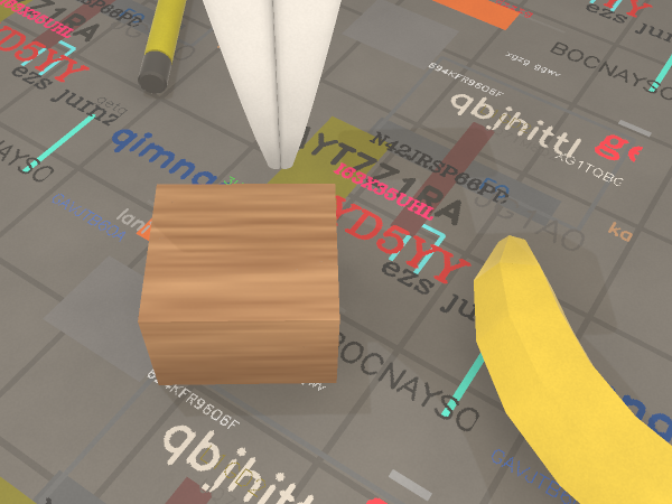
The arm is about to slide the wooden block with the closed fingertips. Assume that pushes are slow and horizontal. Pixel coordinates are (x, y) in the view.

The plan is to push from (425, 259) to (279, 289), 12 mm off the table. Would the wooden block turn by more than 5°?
No
